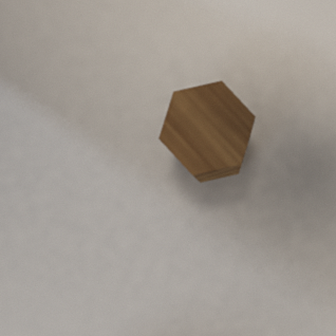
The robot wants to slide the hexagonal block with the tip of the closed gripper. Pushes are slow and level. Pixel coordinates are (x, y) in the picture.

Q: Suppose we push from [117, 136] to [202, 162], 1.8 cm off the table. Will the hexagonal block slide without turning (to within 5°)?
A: No.
